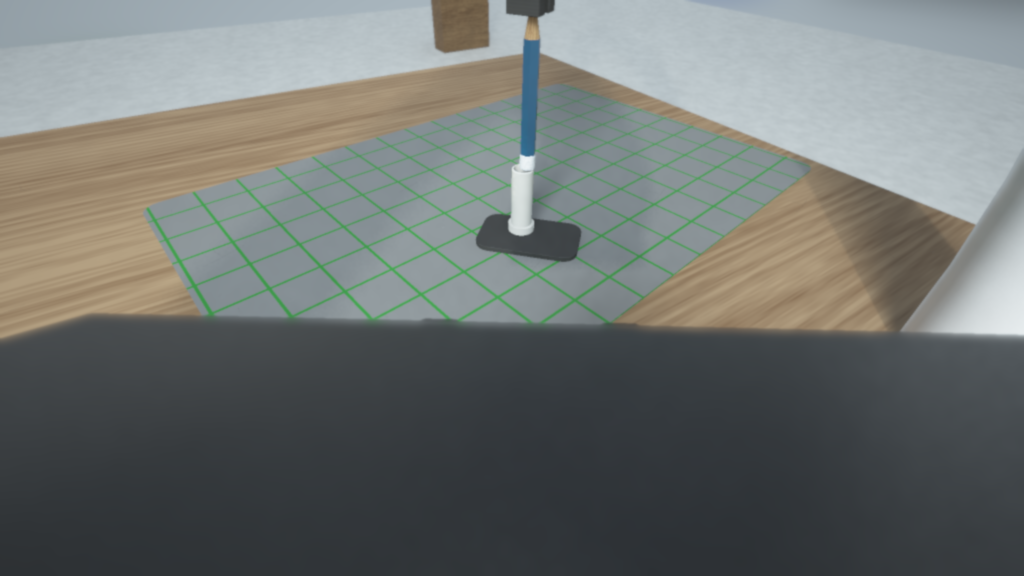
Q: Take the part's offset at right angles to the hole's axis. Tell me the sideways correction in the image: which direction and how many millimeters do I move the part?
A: Left, 3 mm
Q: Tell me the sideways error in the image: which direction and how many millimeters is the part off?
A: Right, 3 mm
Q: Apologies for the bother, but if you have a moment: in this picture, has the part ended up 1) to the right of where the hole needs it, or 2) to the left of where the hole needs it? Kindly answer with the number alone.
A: 1
